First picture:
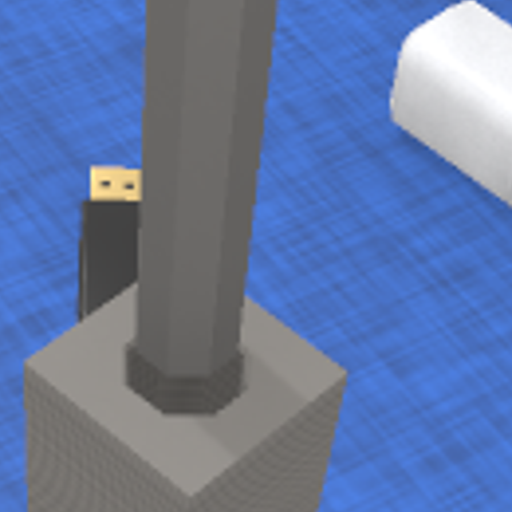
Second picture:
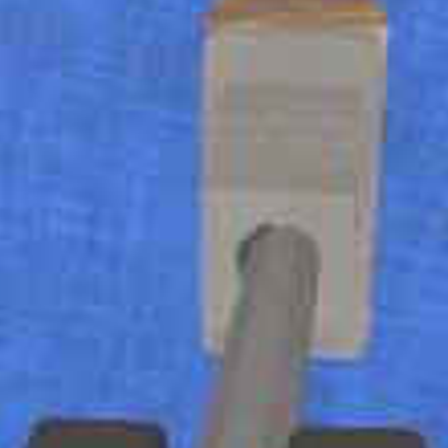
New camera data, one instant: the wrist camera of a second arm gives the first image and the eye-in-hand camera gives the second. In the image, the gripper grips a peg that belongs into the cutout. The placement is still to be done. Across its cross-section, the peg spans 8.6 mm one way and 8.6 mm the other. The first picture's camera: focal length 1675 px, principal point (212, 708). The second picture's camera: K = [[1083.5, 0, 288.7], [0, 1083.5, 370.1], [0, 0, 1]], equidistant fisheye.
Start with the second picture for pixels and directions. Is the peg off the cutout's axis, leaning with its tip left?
No
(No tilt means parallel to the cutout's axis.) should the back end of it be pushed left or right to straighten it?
right
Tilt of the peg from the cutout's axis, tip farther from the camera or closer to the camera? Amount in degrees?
Closer, 1°
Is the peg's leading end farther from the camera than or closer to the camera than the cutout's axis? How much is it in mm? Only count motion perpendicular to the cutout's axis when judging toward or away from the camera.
Closer, 1.6 mm
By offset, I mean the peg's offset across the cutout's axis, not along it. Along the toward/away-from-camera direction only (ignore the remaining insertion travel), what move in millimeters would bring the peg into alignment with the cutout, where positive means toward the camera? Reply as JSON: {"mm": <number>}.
{"mm": -1.6}
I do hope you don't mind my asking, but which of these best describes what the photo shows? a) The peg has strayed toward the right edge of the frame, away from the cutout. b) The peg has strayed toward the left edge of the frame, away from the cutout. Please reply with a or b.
a
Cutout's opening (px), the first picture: (187, 367)
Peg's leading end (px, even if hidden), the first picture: (186, 339)
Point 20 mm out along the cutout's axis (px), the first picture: (204, 186)
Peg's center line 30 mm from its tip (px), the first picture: (207, 52)
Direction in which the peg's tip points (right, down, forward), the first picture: [-0.06, 0.47, 0.88]
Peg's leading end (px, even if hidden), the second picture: (286, 257)
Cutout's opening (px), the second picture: (275, 263)
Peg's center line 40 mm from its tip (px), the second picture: (255, 412)
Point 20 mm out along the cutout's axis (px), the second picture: (268, 328)
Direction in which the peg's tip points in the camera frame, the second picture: [0.07, -0.47, 0.88]
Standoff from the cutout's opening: 1.2 mm
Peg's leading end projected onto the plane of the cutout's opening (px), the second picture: (286, 253)
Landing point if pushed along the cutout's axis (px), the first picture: (185, 349)
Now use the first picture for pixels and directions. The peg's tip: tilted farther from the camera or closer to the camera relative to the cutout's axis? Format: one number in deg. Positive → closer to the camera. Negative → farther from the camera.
-2
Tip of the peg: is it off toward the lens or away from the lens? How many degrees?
Away from the lens, 2°
